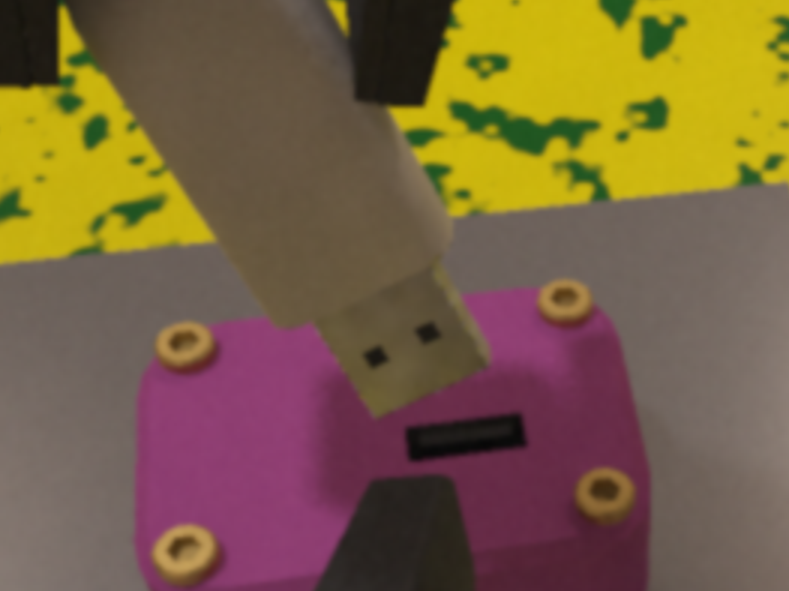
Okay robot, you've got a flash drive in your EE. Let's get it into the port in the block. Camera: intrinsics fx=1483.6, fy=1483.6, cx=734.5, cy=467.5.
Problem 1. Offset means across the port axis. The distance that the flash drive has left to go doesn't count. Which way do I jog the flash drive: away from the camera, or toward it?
away
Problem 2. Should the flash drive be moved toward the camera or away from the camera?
away from the camera
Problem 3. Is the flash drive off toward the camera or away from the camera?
toward the camera
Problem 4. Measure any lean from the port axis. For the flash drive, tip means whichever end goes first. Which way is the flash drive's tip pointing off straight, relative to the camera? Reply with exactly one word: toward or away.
toward
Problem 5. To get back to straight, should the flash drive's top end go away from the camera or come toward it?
Toward
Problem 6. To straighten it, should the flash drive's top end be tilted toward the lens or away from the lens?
Toward the lens, 25 degrees.
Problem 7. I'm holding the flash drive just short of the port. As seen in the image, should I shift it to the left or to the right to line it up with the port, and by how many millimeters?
To the right, 2.4 mm
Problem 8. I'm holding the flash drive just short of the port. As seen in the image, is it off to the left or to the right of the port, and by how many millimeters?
To the left, 2.4 mm
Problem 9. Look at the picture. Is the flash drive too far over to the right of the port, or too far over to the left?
left
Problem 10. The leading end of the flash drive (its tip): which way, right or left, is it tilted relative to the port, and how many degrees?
Right, 21°
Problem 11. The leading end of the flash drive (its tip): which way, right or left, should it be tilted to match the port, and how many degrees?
Left, 21°
